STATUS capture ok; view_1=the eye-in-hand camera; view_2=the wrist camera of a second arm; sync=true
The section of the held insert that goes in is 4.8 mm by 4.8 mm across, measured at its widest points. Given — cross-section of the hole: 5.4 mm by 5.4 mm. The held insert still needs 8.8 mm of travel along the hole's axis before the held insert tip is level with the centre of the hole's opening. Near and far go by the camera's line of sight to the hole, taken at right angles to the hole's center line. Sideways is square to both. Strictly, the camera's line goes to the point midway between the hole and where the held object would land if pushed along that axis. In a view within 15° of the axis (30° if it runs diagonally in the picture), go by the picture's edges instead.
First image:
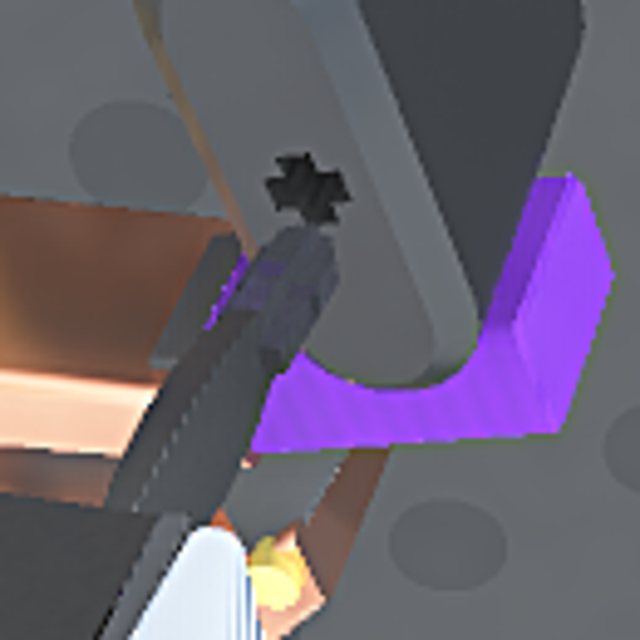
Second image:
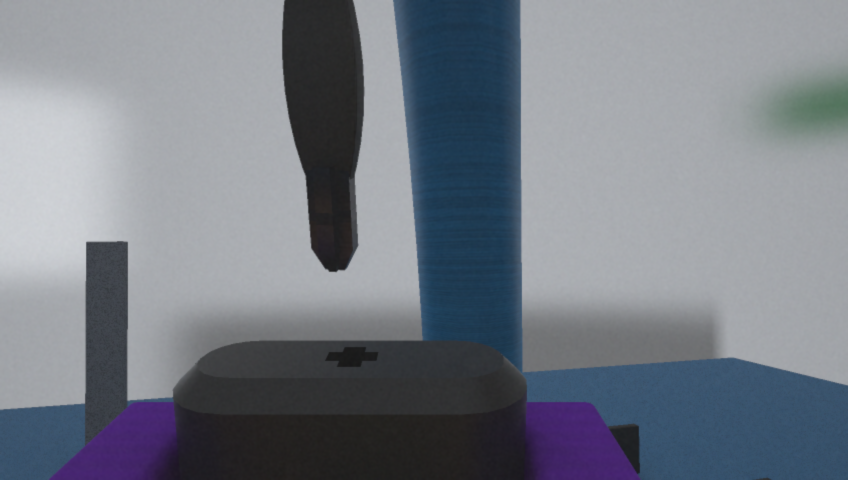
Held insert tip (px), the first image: (315, 239)
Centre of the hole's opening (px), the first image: (307, 190)
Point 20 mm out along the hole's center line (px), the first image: (221, 386)
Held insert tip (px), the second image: (336, 268)
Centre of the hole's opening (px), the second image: (352, 356)
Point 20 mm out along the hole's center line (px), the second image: (347, 168)
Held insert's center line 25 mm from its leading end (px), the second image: (320, 27)
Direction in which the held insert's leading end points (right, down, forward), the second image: [0.01, 0.96, 0.28]
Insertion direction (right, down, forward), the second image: [0.00, 0.98, 0.17]
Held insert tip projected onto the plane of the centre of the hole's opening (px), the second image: (338, 343)
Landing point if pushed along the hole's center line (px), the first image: (350, 156)
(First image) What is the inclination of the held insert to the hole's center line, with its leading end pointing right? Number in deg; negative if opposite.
5
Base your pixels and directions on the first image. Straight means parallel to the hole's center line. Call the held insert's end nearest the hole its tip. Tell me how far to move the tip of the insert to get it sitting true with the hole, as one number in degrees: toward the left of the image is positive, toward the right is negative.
5°
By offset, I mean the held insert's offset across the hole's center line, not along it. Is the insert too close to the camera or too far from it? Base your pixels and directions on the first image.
Too close
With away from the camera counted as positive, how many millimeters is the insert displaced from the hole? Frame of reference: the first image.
-4.1 mm
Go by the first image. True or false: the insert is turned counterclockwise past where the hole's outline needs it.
False
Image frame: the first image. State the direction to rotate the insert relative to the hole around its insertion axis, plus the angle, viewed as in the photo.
counterclockwise, 11°
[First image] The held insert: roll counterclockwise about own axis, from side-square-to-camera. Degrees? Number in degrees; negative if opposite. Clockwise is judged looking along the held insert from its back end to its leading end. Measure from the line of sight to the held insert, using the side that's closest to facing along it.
34
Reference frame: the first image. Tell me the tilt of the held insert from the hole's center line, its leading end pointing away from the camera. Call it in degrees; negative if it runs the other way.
-3
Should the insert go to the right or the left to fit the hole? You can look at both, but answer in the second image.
It should go to the right.
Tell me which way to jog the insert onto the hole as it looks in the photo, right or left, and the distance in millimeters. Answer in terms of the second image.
Right, 1.5 millimeters
